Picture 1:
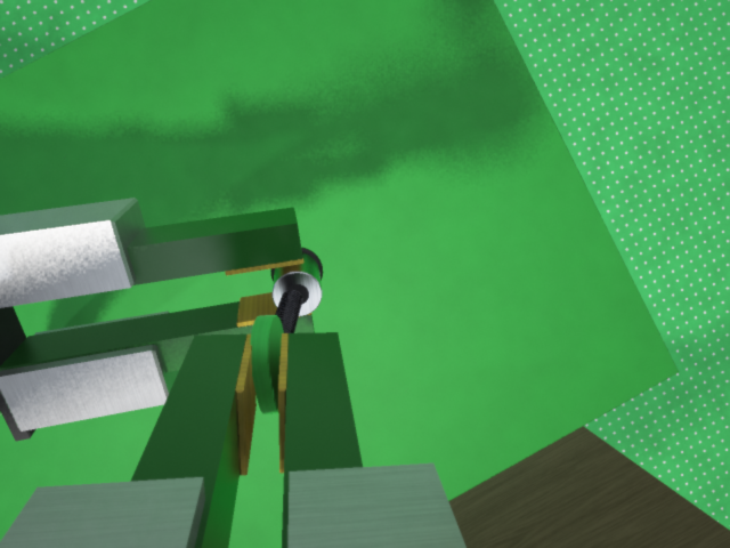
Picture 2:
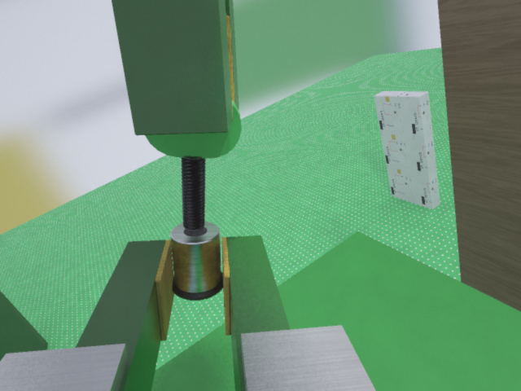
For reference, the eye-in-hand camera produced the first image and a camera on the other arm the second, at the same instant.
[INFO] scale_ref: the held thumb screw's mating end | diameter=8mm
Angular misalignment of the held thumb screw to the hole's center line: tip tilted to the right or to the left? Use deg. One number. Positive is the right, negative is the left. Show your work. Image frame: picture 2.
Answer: Tip at (193, 225)
30 mm back along its center line: (193, 149)
If it were straight, that would be at (189, 144)
The difference has a component of 3.8 px to the right
At about 3.15 px/mm, that's 3.8 / 3.15 = 1.2 mm
Its tail end leans asin(1.2 / 30) = 2° that way, so its tip points to the left
=> -2
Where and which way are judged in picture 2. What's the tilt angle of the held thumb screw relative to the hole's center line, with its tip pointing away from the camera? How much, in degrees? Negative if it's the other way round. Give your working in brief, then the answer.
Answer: If it were straight, the held thumb screw would be seen about 63° from end-on
It's seen about 54° from end-on
Its tail end leans 63 - 54 = 9° nearer to the camera, so its tip points further from the camera
=> +9
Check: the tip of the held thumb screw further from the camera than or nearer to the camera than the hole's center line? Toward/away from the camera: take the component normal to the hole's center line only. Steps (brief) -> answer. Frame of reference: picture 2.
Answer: Picture 2: tip at (193, 225), hole at (195, 231)
Picture 1: tip at (292, 298), hole at (297, 294)
Let g be the gap along the axis, d the offset away from picture 2's camera, and s the offset to the right in picture 2
s ≈ -0.4 mm
In picture 2 it looks 2.1 mm out along the axis: 0.88 g + 0.47 d = 2.1
In picture 1 it looks -1.8 mm across the axis (right is positive): 0.98 d + 0.21 s = -1.8
Solving: g = 3.3 mm, d = -1.8 mm
=> Nearer
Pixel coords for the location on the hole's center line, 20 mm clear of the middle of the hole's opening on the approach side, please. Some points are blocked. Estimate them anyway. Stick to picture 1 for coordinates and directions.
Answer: (297, 320)
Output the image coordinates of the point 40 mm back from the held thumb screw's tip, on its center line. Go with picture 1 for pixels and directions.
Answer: (270, 368)
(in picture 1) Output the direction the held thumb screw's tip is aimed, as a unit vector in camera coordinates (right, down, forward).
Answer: [0.02, -0.45, 0.89]
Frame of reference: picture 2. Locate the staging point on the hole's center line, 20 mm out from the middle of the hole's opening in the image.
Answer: (192, 180)
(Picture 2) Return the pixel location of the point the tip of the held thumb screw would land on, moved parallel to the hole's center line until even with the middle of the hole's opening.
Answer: (194, 233)
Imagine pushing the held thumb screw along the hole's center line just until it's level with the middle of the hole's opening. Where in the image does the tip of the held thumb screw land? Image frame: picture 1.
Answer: (292, 294)
